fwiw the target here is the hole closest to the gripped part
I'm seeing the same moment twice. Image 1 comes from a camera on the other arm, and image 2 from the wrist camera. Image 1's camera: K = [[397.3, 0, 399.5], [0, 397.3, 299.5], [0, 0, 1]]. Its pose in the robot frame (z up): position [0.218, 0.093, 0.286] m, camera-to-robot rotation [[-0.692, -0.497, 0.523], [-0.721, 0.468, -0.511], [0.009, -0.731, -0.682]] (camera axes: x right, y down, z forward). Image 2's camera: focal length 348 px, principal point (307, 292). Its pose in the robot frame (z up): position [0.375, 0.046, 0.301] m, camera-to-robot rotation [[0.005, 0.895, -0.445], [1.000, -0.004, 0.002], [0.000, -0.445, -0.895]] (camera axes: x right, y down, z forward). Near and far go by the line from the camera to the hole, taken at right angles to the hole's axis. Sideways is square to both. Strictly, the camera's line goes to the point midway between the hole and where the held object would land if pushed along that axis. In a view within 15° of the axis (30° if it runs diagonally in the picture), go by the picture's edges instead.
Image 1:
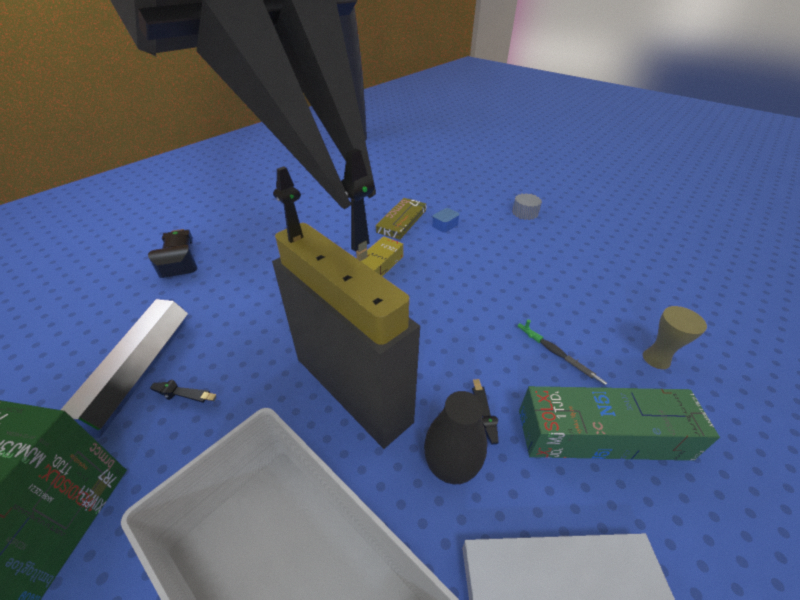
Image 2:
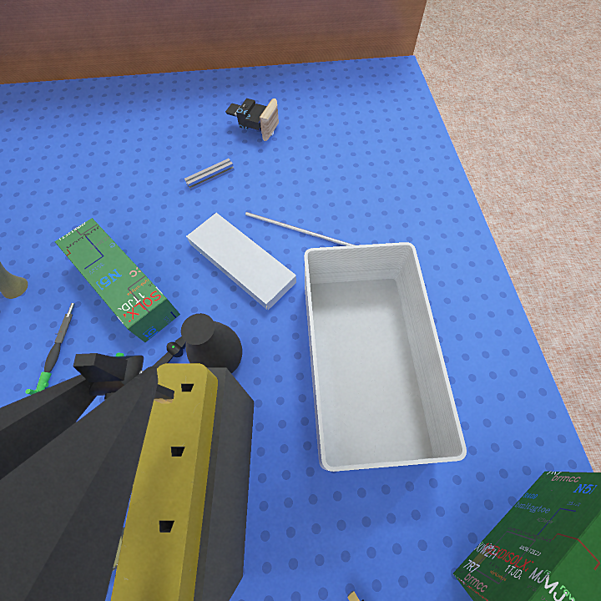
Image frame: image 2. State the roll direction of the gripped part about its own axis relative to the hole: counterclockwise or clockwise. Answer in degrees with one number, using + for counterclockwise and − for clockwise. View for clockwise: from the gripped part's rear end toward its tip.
3
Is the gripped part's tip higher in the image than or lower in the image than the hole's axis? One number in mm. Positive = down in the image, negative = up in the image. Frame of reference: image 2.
7.5
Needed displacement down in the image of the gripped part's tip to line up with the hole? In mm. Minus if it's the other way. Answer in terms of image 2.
-7.5
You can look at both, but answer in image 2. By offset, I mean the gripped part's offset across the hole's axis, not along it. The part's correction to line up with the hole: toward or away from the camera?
Away
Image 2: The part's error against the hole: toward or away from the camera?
Toward
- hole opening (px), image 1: (377, 301)
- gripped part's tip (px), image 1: (361, 258)
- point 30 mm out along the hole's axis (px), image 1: (375, 257)
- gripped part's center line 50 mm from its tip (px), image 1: (354, 166)
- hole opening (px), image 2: (186, 387)
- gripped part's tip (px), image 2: (167, 399)
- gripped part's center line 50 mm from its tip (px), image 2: (99, 366)
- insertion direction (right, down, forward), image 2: [0.00, 0.45, 0.90]
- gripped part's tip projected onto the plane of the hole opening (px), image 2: (187, 408)
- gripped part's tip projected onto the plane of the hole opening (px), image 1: (364, 294)
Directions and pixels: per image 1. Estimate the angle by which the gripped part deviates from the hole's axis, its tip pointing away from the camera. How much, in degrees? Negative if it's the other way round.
0
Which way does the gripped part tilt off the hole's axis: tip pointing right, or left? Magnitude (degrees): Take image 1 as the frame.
0°
